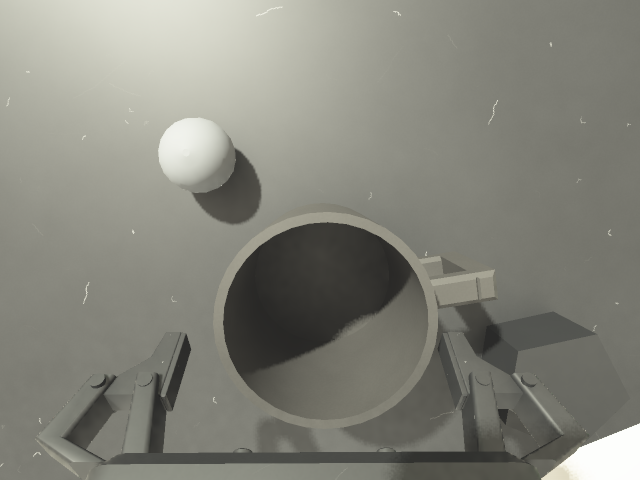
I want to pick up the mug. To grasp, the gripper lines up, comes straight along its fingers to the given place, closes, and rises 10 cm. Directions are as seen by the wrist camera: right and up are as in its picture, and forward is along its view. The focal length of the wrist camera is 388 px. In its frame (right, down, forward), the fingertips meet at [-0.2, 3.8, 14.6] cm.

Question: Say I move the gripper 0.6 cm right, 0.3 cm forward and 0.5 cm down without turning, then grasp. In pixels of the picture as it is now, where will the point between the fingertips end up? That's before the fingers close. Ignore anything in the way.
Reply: [331, 351]

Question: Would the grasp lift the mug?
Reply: Yes

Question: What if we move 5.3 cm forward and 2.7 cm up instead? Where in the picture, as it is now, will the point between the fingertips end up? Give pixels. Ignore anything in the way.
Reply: [316, 260]

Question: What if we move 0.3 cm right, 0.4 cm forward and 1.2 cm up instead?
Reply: [322, 306]

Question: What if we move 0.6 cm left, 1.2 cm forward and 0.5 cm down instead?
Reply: [301, 344]

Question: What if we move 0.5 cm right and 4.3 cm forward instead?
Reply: [326, 317]

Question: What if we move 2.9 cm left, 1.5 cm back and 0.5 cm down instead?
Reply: [229, 365]

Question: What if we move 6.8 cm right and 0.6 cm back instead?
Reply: [502, 344]

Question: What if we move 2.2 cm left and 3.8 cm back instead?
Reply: [234, 375]
